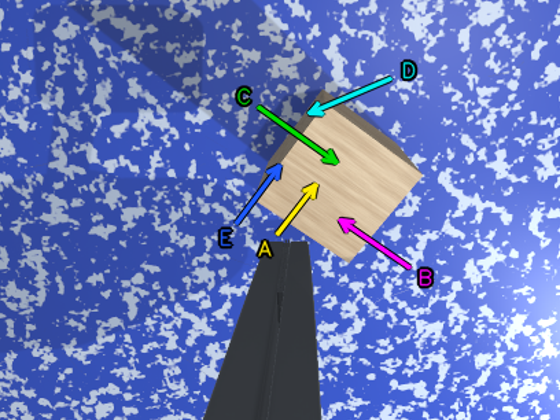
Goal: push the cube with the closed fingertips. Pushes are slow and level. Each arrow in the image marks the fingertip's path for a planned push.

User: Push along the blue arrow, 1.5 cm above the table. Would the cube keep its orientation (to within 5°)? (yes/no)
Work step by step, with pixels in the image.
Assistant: The push goes from (237, 222) to (279, 166).
In the image, it goes mostly up.
The center of mass is at (334, 167). Projected to the push's height, it's at (333, 162).
The push's line passes left of the center of mass.
Pushing up, left of the center of mass, turns it clockwise.
Answer: no
